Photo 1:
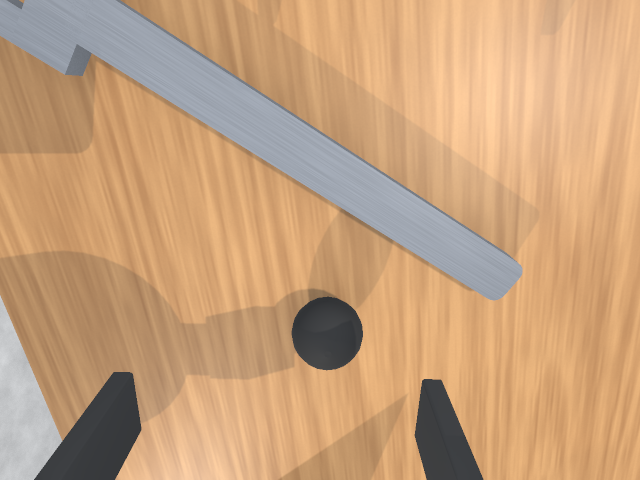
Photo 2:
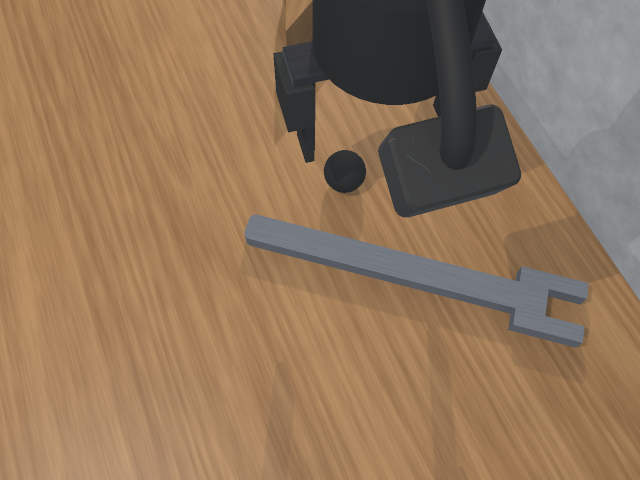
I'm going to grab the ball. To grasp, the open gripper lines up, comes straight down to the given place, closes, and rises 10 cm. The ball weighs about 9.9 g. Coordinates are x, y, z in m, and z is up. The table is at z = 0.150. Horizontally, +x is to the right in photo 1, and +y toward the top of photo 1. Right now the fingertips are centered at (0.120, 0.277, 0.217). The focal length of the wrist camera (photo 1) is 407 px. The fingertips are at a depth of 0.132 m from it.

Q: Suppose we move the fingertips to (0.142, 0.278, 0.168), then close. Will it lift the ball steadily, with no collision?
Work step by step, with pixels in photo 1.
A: Open fingertips: (237, 318) and (443, 323)
Their height above the table: 0.018 m
Way in: clear.
The fingers overlap it by 0.014 m from their tips.
Width at the pads: 0.030 m
Once gripped, the pads press on it about 10° from head-on.
Weight: about 9.9 g
Center of mass: (327, 332), 0.005 m horizontally from the middle of where it's gripped
The pads can hold that.
Answer: Yes.
